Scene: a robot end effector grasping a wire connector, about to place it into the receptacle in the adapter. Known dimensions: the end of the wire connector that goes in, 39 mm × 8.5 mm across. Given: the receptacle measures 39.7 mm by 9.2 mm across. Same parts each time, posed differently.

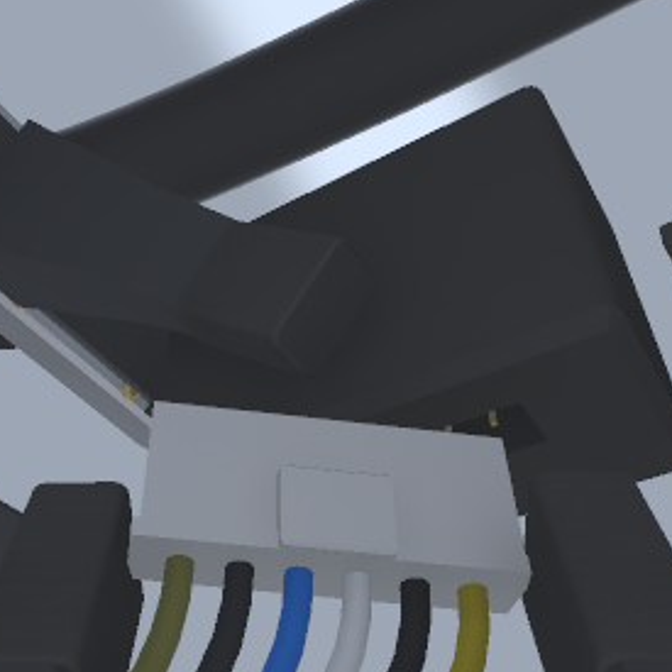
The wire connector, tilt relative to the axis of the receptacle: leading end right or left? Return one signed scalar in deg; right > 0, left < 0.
0
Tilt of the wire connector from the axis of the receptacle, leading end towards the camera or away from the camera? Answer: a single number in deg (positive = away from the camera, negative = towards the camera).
0
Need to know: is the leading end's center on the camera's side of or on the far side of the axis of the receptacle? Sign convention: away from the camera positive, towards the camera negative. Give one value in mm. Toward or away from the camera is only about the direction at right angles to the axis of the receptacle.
-16.5
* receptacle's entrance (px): [387, 470]
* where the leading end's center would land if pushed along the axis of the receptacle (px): [320, 395]

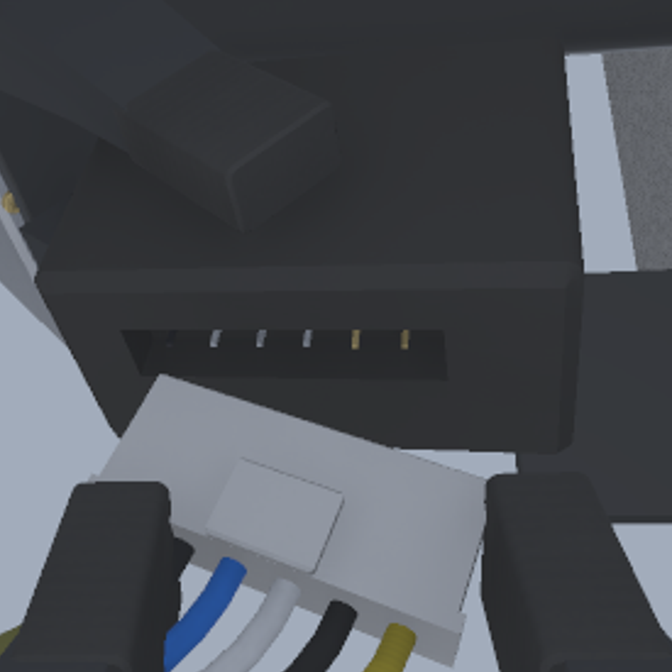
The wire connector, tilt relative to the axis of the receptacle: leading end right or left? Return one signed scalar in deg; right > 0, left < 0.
+13
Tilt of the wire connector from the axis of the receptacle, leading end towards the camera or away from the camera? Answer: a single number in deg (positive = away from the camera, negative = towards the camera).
-4
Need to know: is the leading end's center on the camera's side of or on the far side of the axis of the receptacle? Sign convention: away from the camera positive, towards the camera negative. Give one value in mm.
-1.2
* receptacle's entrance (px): [280, 354]
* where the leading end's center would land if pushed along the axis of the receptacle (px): [332, 357]

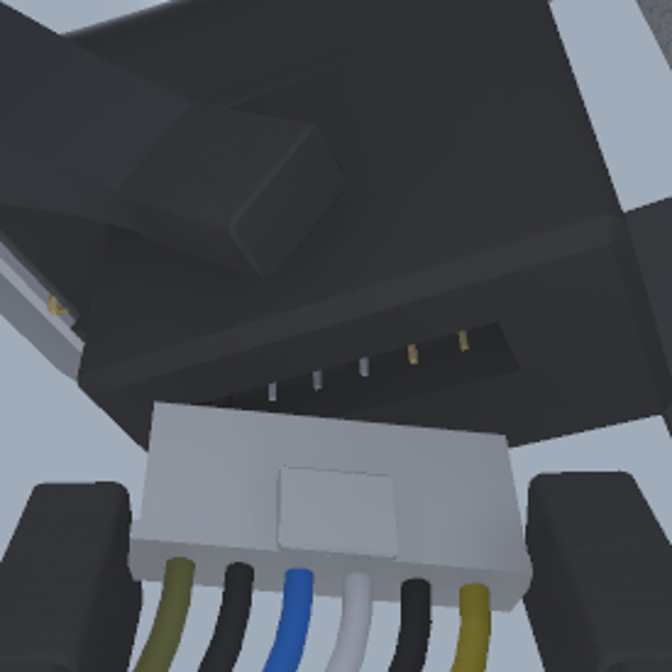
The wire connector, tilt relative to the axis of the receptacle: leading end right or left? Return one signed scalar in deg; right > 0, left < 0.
0
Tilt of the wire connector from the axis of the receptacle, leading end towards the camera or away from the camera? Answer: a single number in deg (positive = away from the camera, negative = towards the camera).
0
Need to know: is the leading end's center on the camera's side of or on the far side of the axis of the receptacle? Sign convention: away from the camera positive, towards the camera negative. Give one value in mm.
+0.8
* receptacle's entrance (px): [341, 391]
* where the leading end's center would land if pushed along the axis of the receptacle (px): [323, 395]

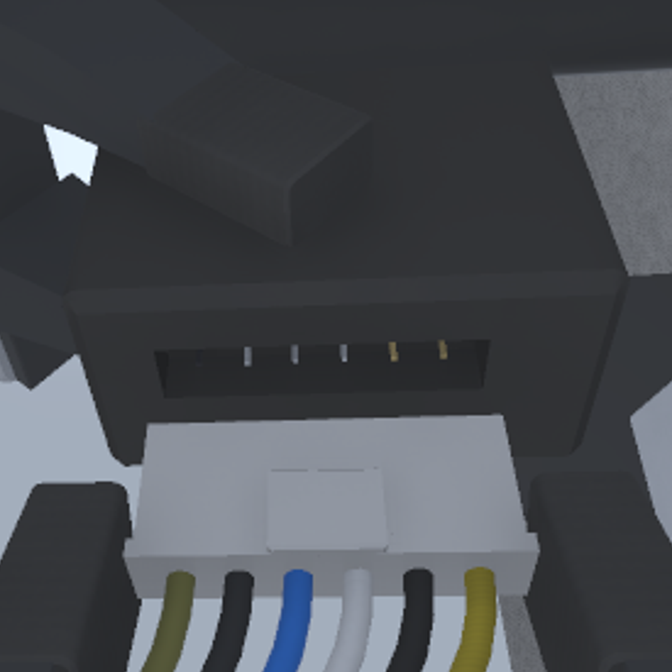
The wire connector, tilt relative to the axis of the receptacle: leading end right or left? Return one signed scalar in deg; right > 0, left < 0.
0
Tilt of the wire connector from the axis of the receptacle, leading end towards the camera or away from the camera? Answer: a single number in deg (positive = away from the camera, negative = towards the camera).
0
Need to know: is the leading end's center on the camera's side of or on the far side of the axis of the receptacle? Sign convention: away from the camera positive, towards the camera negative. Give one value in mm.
0.0
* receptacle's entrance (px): [320, 370]
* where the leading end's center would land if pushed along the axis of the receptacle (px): [320, 370]
